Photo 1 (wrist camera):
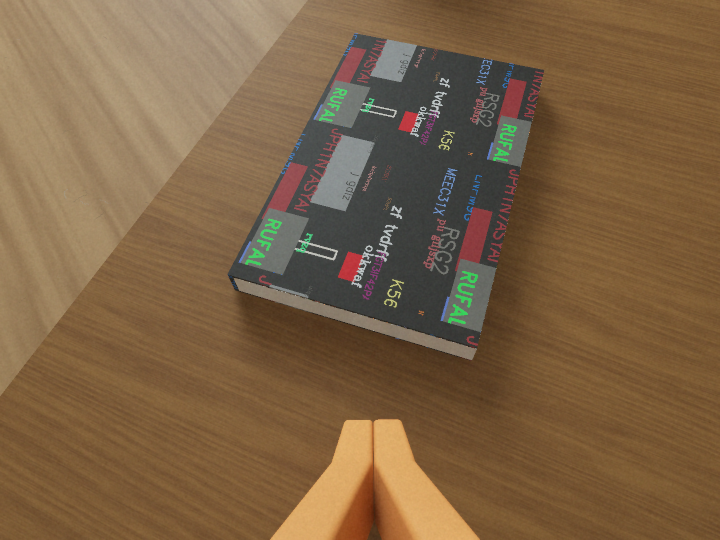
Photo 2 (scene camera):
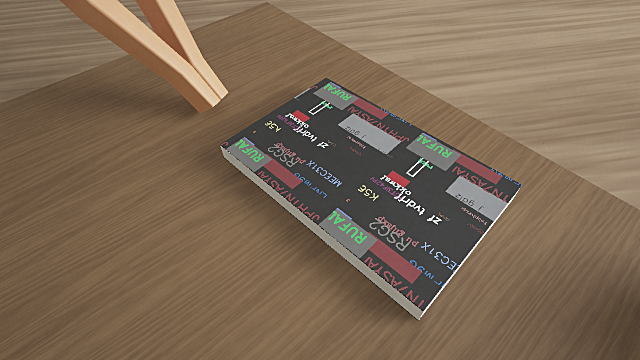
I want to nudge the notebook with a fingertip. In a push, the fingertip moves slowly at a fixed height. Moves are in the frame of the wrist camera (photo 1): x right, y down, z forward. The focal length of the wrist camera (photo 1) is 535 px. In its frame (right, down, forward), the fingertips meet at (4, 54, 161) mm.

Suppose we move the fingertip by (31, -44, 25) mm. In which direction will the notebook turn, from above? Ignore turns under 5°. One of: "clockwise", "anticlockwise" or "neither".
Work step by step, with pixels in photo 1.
The push goes from (373, 448) to (459, 299).
In photo 1, it goes mostly up.
The center of mass is at (403, 170).
The push's line passes right of the center of mass.
Pushing up, right of the center of mass, turns it counterclockwise.
Answer: anticlockwise

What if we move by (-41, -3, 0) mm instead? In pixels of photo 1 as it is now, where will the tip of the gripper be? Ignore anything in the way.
(237, 438)

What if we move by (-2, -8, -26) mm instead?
(366, 451)
